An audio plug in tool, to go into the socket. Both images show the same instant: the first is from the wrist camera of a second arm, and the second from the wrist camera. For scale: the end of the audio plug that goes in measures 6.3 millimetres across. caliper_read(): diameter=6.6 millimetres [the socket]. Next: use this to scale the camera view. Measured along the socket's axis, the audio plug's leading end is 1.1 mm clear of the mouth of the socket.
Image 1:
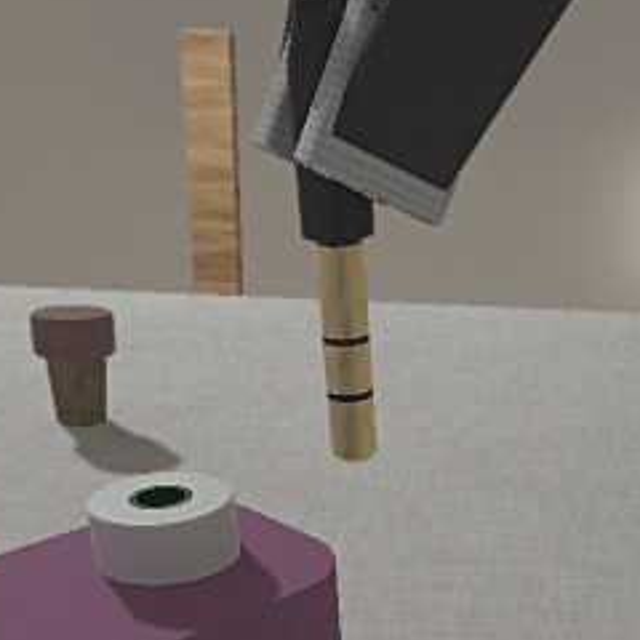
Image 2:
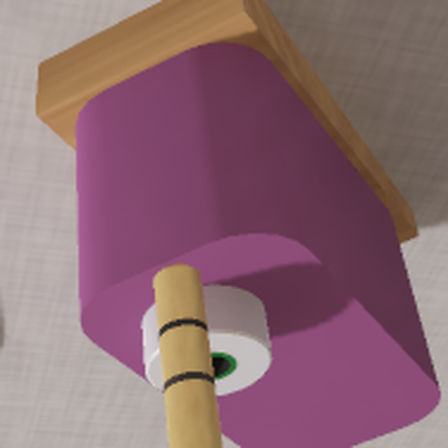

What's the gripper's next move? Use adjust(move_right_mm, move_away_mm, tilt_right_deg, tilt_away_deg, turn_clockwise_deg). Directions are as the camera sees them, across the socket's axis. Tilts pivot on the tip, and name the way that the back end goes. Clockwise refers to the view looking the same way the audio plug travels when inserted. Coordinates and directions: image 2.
adjust(3.2, 27.5, -1, -1, 0)
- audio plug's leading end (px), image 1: (354, 457)
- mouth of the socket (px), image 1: (160, 497)
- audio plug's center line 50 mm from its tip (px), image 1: (325, 57)
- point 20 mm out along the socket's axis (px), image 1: (138, 347)
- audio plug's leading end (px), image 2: (176, 273)
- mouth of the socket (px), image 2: (209, 367)
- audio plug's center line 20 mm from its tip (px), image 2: (192, 410)
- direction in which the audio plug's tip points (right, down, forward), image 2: [-0.15, -0.72, 0.67]
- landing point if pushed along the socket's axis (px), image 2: (176, 266)
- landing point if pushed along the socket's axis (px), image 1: (355, 464)
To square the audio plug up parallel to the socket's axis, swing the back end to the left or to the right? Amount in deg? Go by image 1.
right, 1 degree
